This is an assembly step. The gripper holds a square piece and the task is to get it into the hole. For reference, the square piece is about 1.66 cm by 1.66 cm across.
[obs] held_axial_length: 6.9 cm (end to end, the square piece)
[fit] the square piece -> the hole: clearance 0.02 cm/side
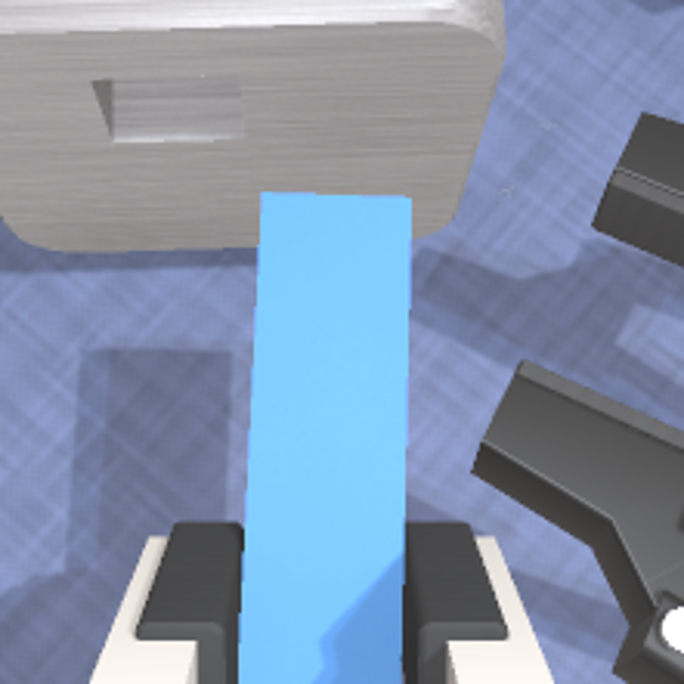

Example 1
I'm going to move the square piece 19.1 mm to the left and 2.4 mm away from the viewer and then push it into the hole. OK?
No. Tilt the square piece's back end 4 degrees to the right and 2 degrees toward the viewer, pivoting on its tip. Then make that move, and slide it straight in.
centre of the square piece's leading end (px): (335, 219)
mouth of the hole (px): (172, 111)
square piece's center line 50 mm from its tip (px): (320, 657)
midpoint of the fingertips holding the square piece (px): (321, 584)
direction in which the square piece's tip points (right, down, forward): [0.04, -0.98, 0.22]
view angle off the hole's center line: 64 degrees
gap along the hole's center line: 15.4 mm
